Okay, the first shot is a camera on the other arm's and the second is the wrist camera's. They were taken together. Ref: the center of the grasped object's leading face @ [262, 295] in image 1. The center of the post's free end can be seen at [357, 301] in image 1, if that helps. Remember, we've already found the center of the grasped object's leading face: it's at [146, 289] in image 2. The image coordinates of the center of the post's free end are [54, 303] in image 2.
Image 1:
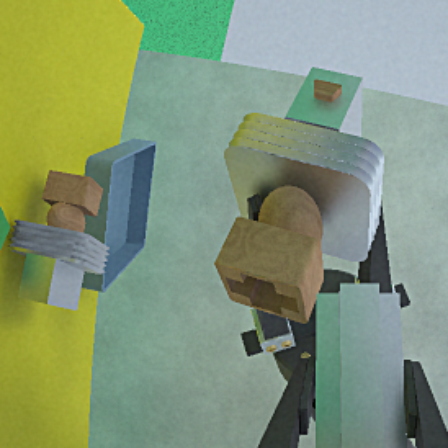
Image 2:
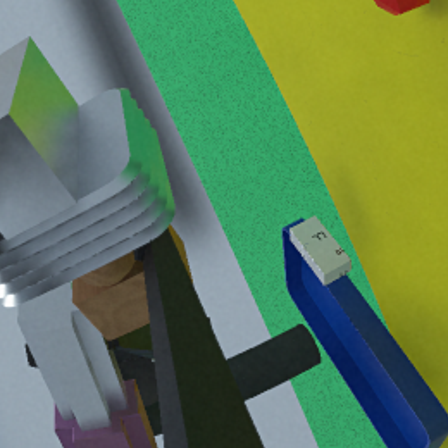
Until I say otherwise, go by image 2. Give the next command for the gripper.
Tilt the grasped object's tail end 18° to the right and 4° toward the viewer, pivoting on its leading end. Twist it 2° anticlockwise, as seen from its tail end. Move the grasped object 28.6 mm to the left and 14.8 mm away from the viewer. Then guide it straight on.
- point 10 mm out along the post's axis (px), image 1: [356, 271]
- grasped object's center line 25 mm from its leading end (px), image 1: [289, 232]
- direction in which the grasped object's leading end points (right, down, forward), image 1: [-0.29, 0.83, -0.48]
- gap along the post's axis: 6.5 mm
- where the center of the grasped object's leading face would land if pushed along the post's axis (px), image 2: [150, 304]
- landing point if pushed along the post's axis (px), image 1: [261, 313]
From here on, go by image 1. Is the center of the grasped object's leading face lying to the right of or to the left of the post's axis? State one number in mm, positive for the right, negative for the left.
-30.0
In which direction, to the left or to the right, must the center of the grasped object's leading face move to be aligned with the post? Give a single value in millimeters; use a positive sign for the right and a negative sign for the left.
+30.0
